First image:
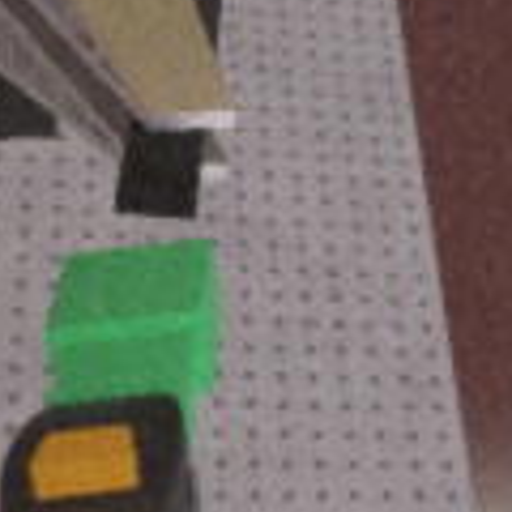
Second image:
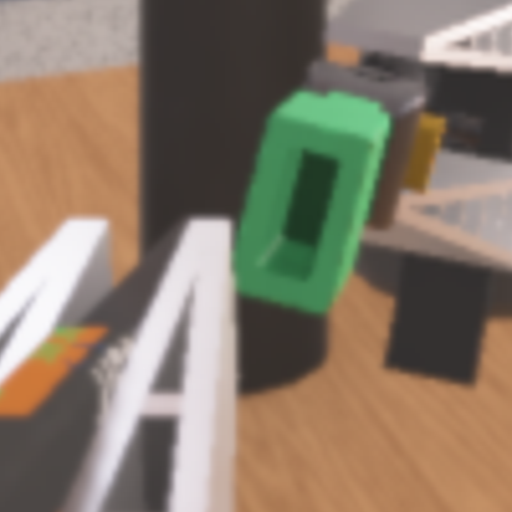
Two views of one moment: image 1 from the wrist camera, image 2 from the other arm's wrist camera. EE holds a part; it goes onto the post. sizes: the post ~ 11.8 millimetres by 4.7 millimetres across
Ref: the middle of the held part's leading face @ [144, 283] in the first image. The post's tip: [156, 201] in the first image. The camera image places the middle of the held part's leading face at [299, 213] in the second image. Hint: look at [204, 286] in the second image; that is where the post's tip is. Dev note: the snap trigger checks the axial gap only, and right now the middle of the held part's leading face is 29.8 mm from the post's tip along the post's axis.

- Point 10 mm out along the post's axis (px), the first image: [151, 234]
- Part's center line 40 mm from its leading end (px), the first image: [109, 481]
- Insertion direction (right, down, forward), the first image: [-0.13, -0.34, 0.93]
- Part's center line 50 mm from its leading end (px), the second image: [357, 137]
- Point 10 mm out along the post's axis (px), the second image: [226, 259]
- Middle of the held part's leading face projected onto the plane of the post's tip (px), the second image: [247, 285]
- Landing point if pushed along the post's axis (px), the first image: [160, 178]
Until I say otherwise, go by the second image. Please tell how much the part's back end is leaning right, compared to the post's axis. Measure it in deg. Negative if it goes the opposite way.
0
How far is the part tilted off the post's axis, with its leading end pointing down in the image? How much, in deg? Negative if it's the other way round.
-1
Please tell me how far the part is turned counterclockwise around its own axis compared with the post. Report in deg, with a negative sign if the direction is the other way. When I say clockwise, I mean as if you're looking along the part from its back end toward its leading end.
14
